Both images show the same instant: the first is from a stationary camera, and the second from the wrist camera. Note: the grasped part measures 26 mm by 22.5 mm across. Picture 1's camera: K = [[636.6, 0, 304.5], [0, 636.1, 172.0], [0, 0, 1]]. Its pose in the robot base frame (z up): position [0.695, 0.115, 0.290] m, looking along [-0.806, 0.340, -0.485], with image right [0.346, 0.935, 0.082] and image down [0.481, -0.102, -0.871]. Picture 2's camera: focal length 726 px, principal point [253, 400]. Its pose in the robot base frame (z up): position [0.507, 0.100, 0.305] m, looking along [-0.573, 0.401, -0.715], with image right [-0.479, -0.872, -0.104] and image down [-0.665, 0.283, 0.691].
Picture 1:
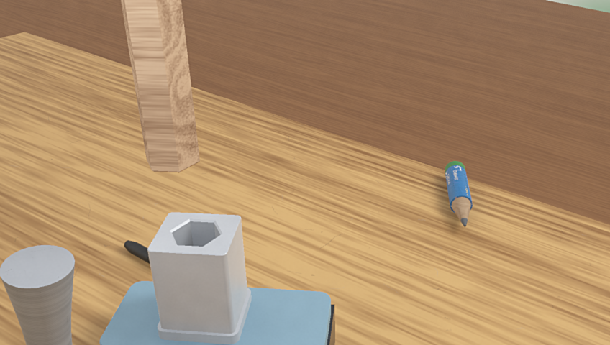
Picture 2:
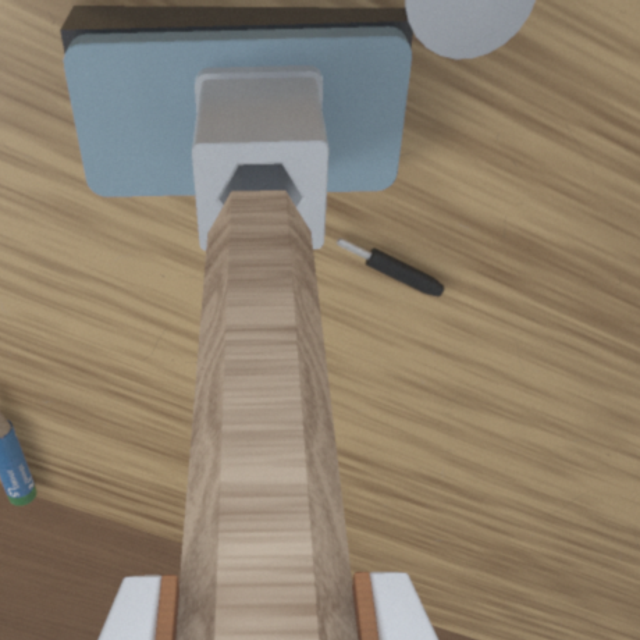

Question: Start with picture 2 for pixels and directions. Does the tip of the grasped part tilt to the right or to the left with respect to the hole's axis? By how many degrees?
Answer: 0.0°
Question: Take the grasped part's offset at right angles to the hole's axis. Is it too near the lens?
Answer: Yes
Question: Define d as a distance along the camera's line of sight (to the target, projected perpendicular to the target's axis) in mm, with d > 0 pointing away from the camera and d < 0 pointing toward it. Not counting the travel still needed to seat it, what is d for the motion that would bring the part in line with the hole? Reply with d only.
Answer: 21
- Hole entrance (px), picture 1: [195, 232]
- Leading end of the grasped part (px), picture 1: [173, 162]
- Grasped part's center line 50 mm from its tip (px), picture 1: [159, 59]
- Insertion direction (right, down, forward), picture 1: [0.03, 0.88, 0.47]
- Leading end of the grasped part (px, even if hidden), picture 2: [259, 229]
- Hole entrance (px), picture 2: [261, 199]
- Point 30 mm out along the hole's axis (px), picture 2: [262, 250]
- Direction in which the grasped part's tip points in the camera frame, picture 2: [0.00, -0.69, 0.72]
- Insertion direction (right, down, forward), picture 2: [0.00, -0.69, 0.72]
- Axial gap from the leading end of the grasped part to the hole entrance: 53 mm
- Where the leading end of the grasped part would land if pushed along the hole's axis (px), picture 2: [257, 138]
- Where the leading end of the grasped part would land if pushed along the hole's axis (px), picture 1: [186, 254]
